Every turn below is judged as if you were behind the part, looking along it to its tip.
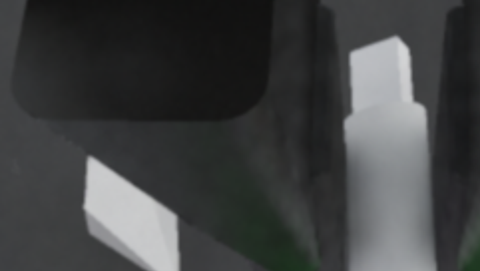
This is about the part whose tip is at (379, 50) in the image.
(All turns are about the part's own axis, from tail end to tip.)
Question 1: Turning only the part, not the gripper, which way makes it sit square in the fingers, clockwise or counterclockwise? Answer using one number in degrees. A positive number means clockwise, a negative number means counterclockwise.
27
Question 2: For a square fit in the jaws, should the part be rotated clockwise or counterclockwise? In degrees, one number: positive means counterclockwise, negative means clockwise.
-27
